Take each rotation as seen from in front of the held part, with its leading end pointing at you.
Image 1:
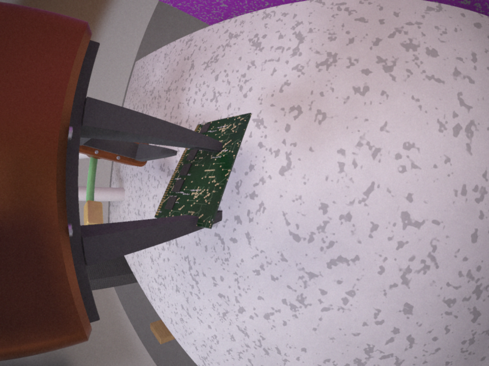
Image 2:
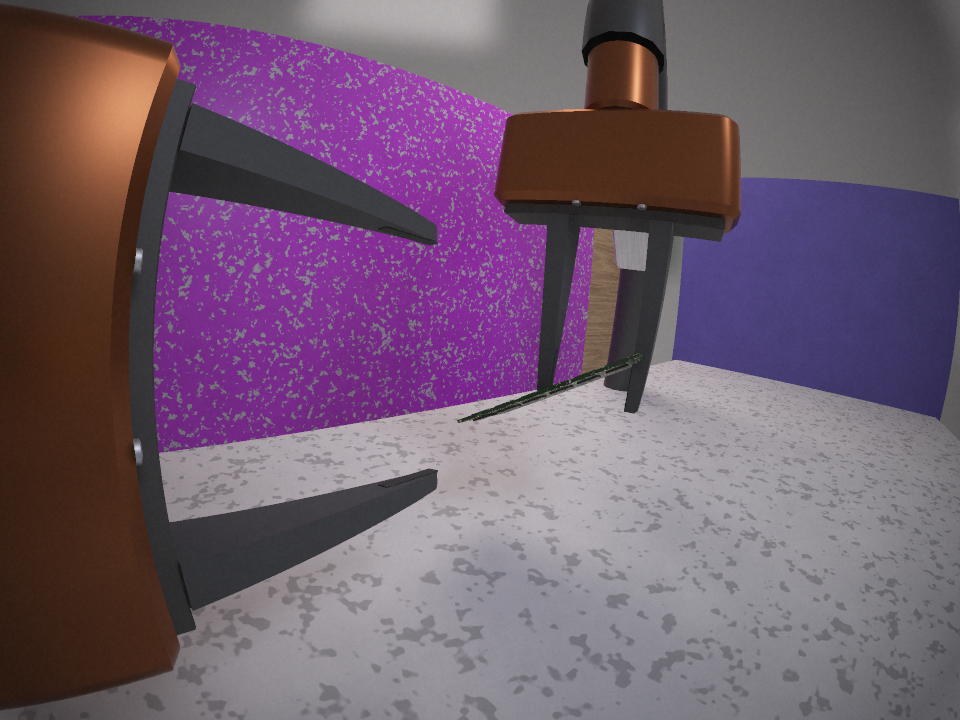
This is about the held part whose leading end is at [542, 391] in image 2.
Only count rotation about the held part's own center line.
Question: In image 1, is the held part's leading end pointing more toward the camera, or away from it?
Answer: away
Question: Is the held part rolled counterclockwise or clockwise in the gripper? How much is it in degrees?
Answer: counterclockwise, 30°
